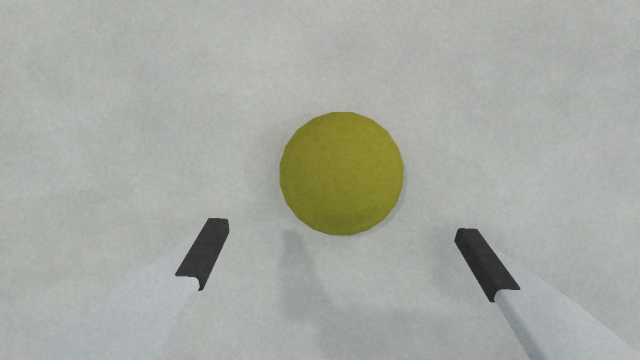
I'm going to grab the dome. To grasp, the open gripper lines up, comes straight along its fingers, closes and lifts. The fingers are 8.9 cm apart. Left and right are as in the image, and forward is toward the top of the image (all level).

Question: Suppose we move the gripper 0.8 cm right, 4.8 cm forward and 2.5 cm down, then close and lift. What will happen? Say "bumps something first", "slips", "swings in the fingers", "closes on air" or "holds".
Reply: closes on air
